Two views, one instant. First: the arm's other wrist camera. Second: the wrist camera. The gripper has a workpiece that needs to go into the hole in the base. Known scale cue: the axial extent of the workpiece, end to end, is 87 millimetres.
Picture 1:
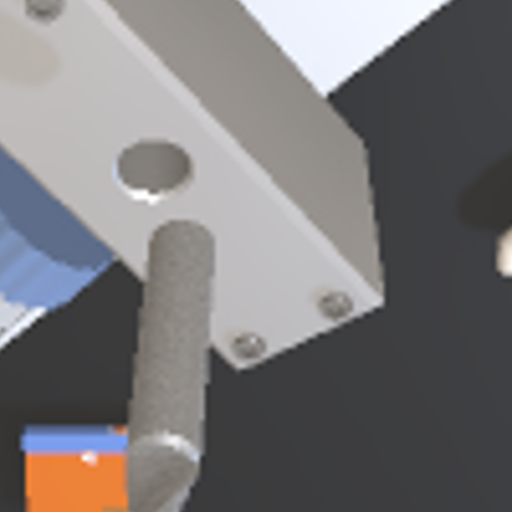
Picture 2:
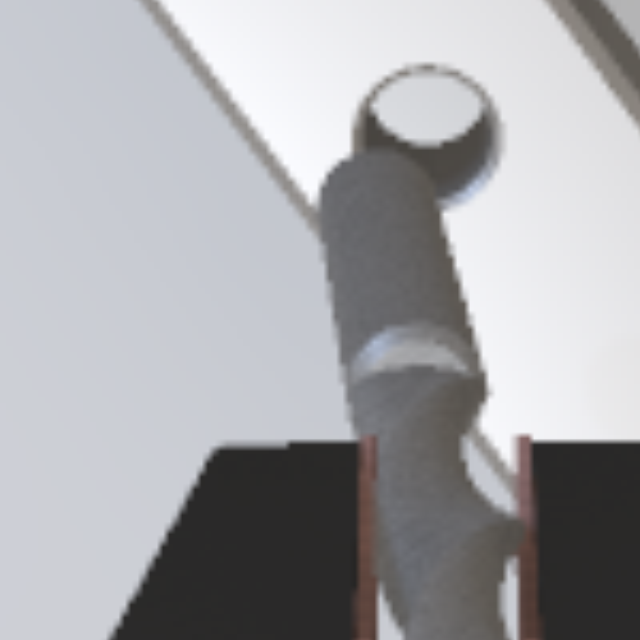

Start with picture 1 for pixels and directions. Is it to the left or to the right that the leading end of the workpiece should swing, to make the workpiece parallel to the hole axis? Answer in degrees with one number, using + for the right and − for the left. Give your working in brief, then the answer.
Leading end at (182,240)
30 mm back along its center line: (167,406)
If it were straight, that would be at (187,420)
The difference has a component of 19.7 px to the left
At about 8.41 px/mm, that's 19.7 / 8.41 = 2.3 mm
Its rear end leans asin(2.3 / 30) = 4° that way, so its leading end points to the right
Final answer: -4
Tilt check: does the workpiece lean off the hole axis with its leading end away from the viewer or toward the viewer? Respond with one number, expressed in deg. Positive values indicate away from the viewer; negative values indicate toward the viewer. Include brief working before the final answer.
If it were straight, the workpiece would be seen about 45° from end-on
It's seen about 41° from end-on
Its rear end leans 45 - 41 = 4° toward the viewer, so its leading end points away from the viewer
Final answer: 4
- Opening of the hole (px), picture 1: (153,171)
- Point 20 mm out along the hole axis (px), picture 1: (155,277)
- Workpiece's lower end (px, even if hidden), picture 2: (376,203)
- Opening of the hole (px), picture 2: (427,139)
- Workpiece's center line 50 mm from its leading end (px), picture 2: (431,460)
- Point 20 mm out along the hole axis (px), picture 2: (427,197)
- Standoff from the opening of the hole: 15.0 mm
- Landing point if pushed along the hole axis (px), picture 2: (379,159)
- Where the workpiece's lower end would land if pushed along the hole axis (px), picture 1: (180,162)
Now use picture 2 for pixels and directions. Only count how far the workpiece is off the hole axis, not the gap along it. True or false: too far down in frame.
True
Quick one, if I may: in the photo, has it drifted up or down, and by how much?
Down, 1.6 mm
